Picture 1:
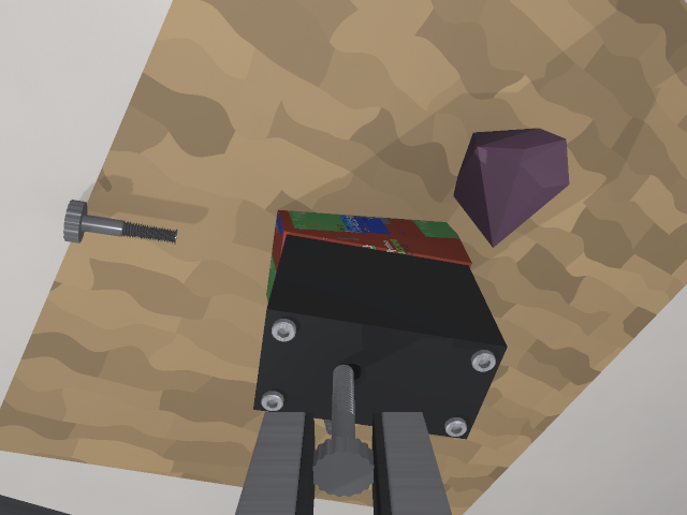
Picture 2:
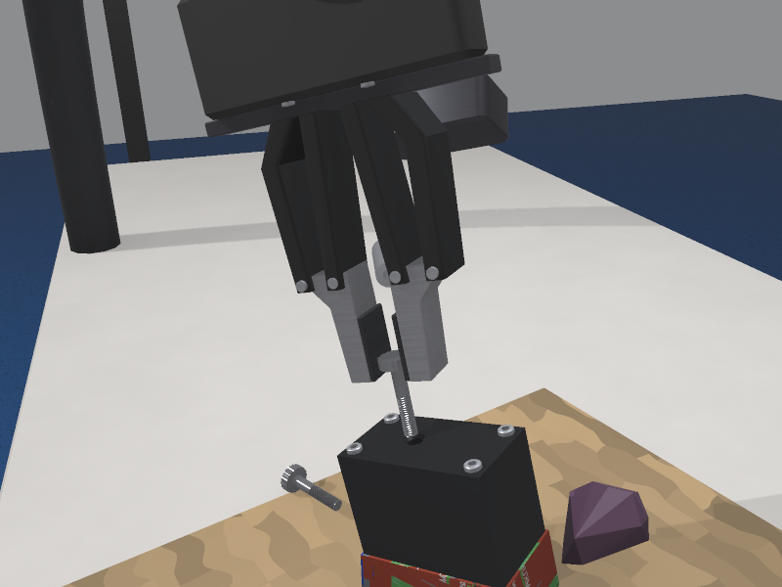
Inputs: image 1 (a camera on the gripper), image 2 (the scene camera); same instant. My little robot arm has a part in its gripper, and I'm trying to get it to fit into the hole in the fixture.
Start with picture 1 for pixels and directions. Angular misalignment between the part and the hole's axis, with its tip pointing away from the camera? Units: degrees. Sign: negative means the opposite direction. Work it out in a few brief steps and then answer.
If it were straight, the part would be seen about 42° from end-on
It's seen about 39° from end-on
Its rear end leans 42 - 39 = 3° closer to the camera, so its tip points farther from the camera
Answer: 3
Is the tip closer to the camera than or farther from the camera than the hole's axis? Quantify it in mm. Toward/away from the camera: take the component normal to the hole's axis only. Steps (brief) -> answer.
Picture 1: tip at [343, 372], hole at [350, 374]
Picture 2: tip at [411, 434], hole at [414, 439]
Let g be the gap along the axis, d the offset away from picture 1's camera, and s the offset to the right in picture 1
s ≈ -2.1 mm
In picture 1 it looks -0.8 mm out along the axis: 0.67 g + 0.75 d + 0.01 s = -0.8
In picture 2 it looks 2.4 mm out along the axis: 0.9 g - 0.39 d - 0.22 s = 2.4
Solving: g = 1.2 mm, d = -2.1 mm
Answer: closer, 2.1 mm
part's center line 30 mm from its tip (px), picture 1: [343, 456]
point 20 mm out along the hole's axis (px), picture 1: [351, 428]
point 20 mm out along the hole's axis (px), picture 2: [403, 395]
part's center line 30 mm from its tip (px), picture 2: [396, 366]
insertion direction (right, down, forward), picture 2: [0.22, 0.94, 0.26]
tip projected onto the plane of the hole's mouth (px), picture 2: [412, 436]
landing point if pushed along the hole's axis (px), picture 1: [343, 369]
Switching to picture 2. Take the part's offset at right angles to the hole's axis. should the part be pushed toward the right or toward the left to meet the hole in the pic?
toward the right
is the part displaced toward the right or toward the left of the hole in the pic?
toward the left
